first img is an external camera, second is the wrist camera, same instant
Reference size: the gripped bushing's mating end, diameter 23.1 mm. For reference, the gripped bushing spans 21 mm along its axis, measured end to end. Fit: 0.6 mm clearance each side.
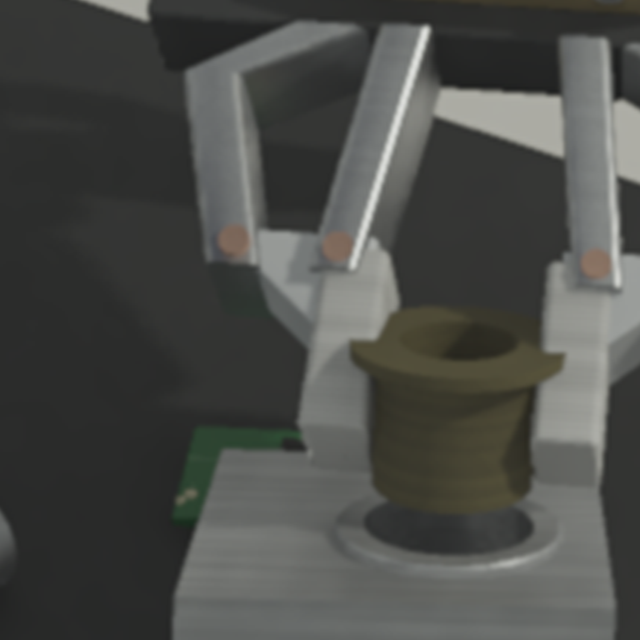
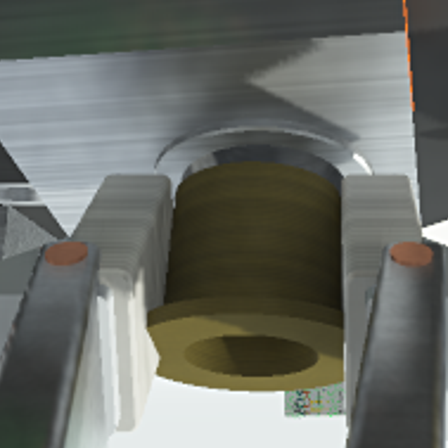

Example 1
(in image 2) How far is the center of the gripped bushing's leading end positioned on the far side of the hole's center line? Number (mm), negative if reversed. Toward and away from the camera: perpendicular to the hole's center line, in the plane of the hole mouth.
-5
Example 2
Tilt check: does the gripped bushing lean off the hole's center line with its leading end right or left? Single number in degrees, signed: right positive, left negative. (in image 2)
-0.1
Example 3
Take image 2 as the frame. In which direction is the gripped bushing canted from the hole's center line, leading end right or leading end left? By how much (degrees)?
Left, 0.1°
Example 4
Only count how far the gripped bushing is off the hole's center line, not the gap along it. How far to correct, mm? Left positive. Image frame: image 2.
-1 mm
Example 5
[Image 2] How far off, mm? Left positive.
1 mm
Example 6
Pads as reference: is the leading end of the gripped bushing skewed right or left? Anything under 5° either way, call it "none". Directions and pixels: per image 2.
none
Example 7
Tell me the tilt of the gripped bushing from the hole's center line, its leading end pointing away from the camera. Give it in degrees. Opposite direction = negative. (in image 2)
-2.4
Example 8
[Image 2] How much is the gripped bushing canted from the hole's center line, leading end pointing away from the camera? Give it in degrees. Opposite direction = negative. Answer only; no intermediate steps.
-2.4
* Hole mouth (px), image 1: (449, 523)
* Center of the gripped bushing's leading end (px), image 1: (452, 481)
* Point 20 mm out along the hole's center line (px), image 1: (456, 385)
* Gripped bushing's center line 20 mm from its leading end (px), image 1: (459, 346)
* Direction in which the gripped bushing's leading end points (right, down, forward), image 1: [-0.06, 0.99, 0.14]
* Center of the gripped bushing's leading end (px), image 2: (258, 201)
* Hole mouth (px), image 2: (263, 188)
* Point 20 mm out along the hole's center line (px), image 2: (257, 325)
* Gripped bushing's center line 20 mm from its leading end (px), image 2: (251, 349)
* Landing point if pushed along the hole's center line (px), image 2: (259, 172)
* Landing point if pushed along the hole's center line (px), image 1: (450, 511)
